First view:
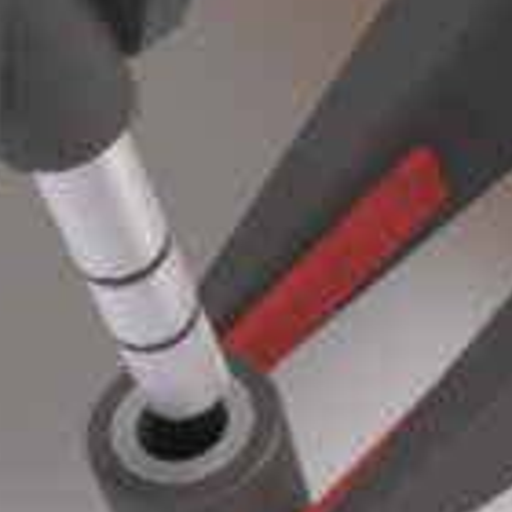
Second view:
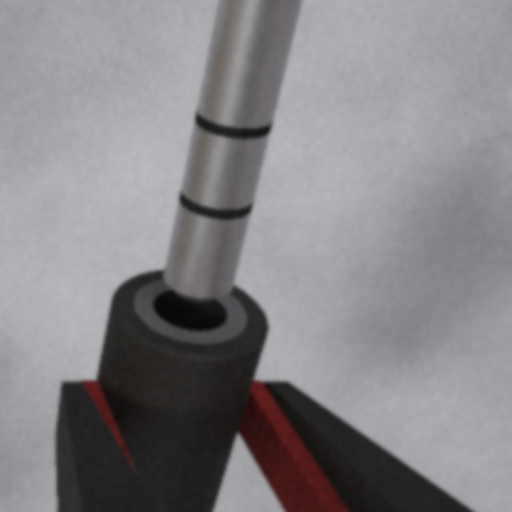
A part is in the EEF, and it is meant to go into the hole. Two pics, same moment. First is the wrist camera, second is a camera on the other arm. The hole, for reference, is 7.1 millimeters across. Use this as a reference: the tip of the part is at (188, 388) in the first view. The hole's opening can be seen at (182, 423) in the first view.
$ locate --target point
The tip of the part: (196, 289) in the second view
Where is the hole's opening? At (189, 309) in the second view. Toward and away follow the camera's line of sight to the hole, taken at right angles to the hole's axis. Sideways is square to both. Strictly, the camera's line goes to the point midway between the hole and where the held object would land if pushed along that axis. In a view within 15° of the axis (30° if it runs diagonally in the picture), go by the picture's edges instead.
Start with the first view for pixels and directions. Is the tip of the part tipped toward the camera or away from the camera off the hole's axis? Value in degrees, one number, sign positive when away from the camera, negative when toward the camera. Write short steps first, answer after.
Tip at (188, 388)
30 mm back along its center line: (61, 112)
If it were straight, that would be at (84, 94)
The difference has a component of 8.5 px toward the camera
At about 11.34 px/mm, that's 8.5 / 11.34 = 0.7 mm
Its tail end leans asin(0.7 / 30) = 1° that way, so its tip points away from the camera
Answer: 1
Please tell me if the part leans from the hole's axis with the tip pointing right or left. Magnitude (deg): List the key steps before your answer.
Tip at (188, 388)
30 mm back along its center line: (61, 112)
If it were straight, that would be at (84, 94)
The difference has a component of 27.7 px left
At about 16.5 px/mm, that's 27.7 / 16.5 = 1.7 mm
Its tail end leans asin(1.7 / 30) = 3° that way, so its tip points right
Answer: 3° right
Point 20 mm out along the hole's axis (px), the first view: (116, 245)
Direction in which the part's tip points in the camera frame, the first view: [0.30, 0.50, 0.81]
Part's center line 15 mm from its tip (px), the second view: (229, 140)
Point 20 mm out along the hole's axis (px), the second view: (237, 120)
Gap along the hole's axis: 3.3 mm
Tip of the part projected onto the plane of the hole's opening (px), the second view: (189, 317)
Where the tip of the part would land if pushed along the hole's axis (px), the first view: (198, 415)
